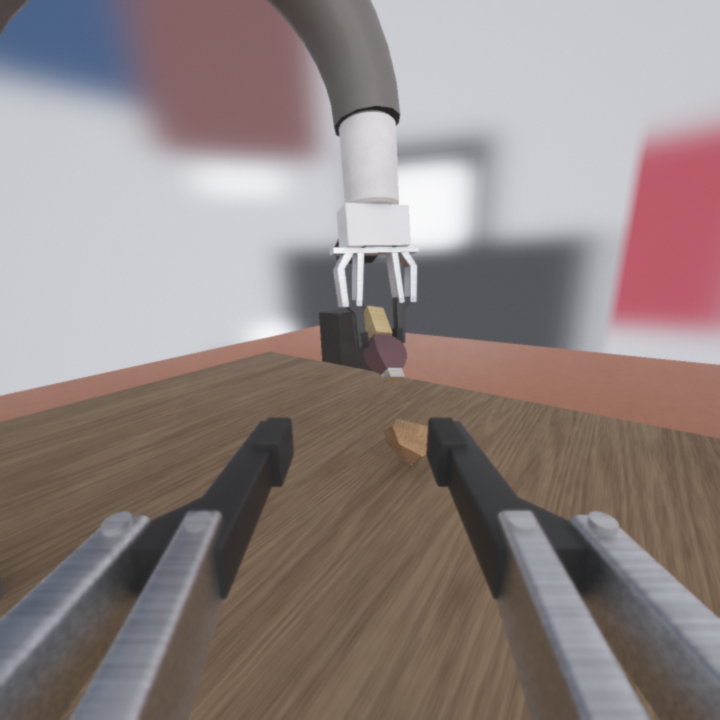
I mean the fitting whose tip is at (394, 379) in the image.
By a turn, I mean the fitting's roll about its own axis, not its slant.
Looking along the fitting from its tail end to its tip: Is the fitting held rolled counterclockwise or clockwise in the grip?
Counterclockwise
